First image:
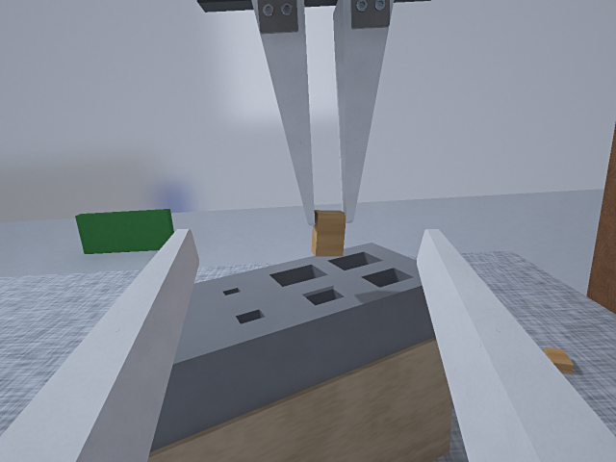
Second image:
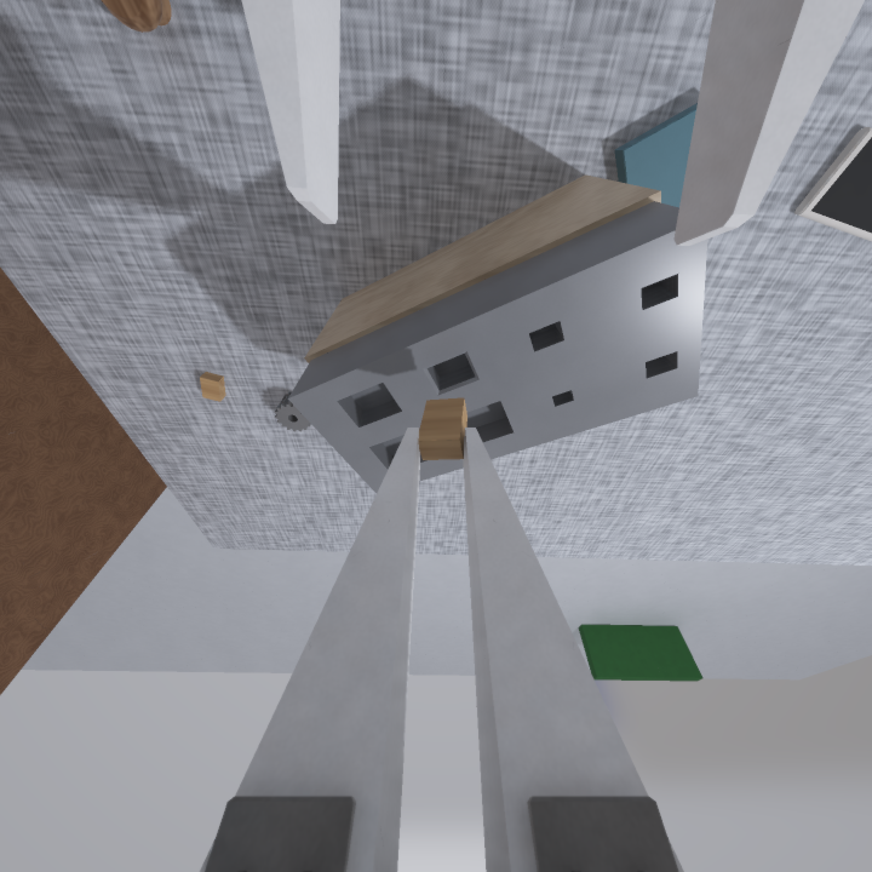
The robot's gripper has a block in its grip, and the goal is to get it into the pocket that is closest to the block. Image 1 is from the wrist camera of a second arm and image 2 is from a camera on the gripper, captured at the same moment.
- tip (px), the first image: [326, 253]
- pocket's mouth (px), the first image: [325, 294]
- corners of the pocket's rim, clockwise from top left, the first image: [304, 294], [333, 286], [345, 295], [316, 303]
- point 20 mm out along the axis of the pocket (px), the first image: [323, 263]
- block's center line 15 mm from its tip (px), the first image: [328, 228]
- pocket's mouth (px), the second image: [451, 374]
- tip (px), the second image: [447, 408]
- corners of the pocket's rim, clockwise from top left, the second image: [426, 370], [464, 354], [475, 378], [439, 392]
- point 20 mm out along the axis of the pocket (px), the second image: [452, 398]
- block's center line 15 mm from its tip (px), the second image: [443, 432]
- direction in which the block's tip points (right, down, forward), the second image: [0.12, -0.68, 0.72]
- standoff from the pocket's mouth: 25.2 mm
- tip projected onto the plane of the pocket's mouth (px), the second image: [446, 377]
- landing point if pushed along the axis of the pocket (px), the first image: [328, 293]
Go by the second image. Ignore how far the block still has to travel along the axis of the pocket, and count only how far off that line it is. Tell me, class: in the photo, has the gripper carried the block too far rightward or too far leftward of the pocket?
It has carried it too far leftward.
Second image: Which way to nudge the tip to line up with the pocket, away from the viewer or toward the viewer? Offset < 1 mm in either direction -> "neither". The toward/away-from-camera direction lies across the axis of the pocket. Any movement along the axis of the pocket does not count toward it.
toward
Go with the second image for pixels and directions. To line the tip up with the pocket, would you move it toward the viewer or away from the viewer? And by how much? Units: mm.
1.6 mm toward
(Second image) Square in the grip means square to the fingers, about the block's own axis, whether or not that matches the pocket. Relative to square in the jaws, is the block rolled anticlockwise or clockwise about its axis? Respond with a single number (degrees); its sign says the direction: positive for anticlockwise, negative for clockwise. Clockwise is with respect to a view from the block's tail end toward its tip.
+10.1
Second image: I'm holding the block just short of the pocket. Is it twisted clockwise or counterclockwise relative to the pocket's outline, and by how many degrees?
Clockwise, 14.6 degrees.
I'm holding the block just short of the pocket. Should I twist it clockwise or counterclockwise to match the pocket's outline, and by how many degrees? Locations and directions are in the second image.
Counterclockwise, 14.6 degrees.
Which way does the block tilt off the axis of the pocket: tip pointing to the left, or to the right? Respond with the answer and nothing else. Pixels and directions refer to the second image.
right
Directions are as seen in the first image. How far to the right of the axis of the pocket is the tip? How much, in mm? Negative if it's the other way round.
+2.2
